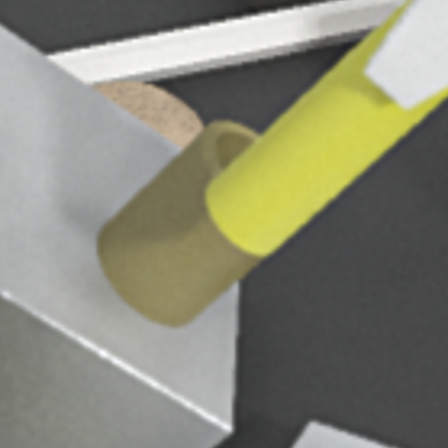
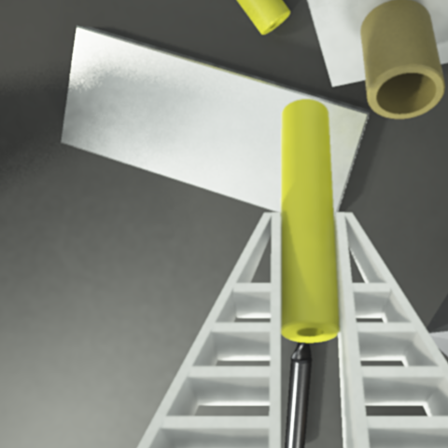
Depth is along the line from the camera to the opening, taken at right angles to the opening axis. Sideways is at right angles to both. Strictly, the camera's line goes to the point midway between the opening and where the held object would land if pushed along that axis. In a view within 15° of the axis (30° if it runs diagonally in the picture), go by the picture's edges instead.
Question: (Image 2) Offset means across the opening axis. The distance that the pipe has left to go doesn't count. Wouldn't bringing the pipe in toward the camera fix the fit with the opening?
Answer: No
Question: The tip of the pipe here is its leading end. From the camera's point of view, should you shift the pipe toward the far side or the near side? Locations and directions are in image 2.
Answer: The far side
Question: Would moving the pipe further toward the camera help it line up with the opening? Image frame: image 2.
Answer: No
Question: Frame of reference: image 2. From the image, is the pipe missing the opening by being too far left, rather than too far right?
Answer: Yes
